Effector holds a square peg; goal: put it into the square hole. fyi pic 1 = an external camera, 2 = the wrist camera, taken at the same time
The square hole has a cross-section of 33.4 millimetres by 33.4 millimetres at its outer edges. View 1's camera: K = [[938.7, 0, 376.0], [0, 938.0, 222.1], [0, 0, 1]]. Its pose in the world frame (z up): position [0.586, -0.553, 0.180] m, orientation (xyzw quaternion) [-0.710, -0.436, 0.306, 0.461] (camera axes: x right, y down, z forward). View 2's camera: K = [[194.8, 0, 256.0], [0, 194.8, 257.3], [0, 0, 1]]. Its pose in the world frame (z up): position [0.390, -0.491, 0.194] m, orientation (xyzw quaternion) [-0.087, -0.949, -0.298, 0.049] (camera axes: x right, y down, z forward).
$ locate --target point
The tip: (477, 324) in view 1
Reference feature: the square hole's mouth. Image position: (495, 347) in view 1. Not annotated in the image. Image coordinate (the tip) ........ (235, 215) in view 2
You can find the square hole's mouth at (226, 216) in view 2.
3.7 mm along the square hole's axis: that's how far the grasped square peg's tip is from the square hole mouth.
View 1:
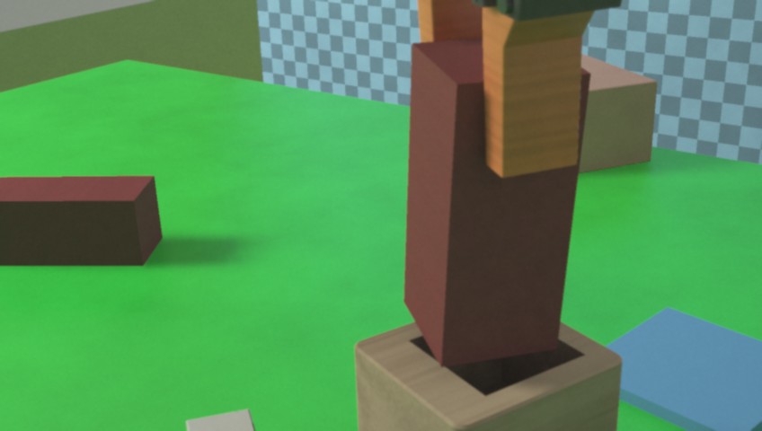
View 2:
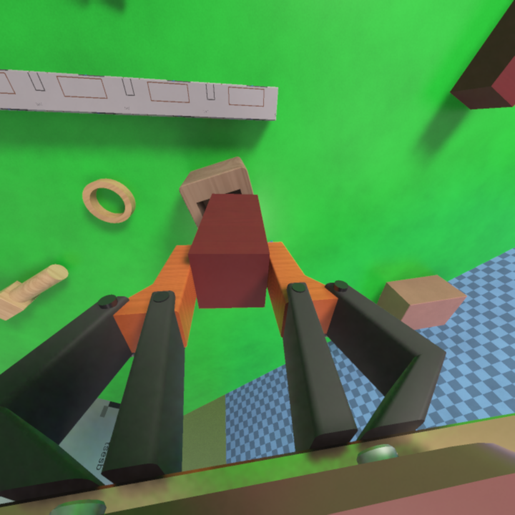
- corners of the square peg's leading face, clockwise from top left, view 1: (403, 302), (508, 287), (557, 348), (441, 367)
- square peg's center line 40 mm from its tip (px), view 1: (487, 191)
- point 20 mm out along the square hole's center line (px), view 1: (496, 280)
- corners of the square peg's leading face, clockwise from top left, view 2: (212, 193), (257, 194), (256, 234), (215, 234)
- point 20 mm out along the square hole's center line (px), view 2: (226, 227)
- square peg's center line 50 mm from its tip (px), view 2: (233, 252)
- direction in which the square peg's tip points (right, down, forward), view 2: [-0.06, -0.58, 0.81]
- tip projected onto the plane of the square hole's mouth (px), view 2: (235, 213)
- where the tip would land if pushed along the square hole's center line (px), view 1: (477, 336)
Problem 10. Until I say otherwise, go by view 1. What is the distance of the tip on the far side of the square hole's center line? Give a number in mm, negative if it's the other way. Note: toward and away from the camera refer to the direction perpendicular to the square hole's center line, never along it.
6
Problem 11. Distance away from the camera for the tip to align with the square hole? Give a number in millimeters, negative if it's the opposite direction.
-6
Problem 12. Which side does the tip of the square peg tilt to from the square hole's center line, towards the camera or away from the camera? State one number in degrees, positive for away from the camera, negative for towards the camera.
3.9
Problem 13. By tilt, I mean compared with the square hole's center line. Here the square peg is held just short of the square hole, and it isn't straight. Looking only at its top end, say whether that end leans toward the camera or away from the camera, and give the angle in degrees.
Toward the camera, 3.9°
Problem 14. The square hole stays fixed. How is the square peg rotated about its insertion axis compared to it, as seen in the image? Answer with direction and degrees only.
clockwise 16.9 degrees
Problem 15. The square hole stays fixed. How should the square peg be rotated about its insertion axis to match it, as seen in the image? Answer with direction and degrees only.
counterclockwise 16.9 degrees
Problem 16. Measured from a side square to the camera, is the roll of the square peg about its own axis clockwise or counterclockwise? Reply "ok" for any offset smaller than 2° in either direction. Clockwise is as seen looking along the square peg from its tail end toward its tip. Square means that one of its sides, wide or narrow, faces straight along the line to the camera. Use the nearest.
counterclockwise
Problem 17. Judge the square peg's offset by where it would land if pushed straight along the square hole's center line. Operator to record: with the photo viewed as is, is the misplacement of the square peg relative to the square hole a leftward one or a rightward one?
Leftward
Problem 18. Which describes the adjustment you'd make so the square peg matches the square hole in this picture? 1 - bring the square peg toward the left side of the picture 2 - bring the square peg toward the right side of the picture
2
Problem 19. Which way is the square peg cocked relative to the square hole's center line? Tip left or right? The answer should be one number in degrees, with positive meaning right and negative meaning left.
-3.2
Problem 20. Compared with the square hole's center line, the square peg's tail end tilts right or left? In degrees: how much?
right, 3.2°
